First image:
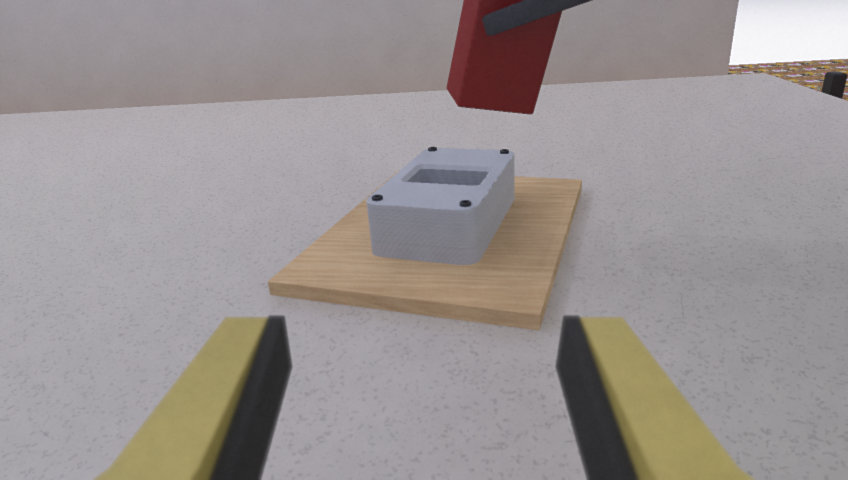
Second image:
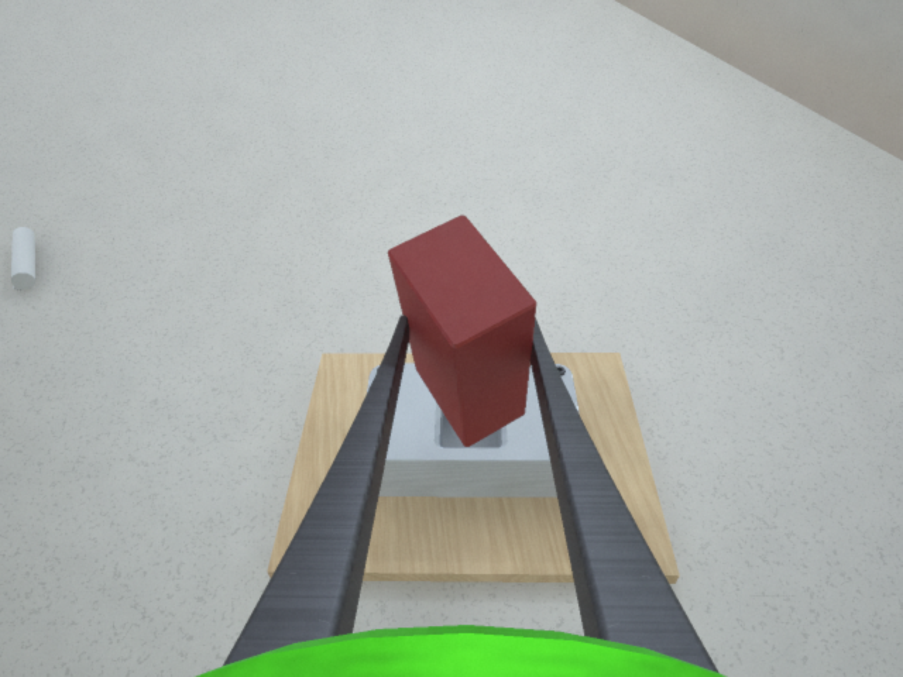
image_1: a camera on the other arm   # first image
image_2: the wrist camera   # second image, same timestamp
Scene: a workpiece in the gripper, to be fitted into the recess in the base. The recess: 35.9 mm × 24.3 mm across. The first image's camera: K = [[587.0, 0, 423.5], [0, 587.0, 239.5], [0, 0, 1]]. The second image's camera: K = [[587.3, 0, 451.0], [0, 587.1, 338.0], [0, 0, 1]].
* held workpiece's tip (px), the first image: (488, 101)
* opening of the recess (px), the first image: (447, 174)
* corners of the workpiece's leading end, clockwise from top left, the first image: (447, 89), (516, 97), (532, 114), (458, 107)
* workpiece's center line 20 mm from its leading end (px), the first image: (499, 56)
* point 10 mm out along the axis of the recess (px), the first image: (446, 153)
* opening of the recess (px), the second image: (470, 408)
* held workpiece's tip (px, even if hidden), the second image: (469, 390)
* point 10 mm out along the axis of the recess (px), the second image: (470, 392)
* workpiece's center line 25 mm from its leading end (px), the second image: (465, 353)
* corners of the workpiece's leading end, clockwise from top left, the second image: (417, 368), (471, 339), (524, 413), (466, 447)
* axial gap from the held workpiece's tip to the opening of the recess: 3.5 cm
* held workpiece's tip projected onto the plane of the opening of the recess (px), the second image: (469, 451)
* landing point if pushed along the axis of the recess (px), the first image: (490, 176)
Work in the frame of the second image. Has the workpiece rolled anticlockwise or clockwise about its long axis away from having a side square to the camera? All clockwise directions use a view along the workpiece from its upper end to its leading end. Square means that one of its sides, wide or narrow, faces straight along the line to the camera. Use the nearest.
anticlockwise
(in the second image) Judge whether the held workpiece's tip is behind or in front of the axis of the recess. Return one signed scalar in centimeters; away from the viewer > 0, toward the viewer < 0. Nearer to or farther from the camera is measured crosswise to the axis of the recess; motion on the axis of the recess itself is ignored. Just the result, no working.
-2.1
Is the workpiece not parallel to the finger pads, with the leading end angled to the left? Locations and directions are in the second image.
no
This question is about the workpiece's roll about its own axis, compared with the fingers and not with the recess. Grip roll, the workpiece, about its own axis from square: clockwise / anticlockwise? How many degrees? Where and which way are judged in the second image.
anticlockwise, 31°
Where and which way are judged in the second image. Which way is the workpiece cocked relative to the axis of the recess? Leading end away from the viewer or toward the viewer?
away
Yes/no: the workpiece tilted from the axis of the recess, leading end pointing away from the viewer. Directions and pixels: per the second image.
yes
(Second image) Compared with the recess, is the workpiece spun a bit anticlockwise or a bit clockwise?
anticlockwise
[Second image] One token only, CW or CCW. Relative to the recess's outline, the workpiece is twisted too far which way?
CCW
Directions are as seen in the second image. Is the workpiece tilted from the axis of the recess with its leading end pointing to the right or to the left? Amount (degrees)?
right, 2°
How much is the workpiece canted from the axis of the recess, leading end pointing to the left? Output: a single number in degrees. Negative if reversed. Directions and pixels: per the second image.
-2
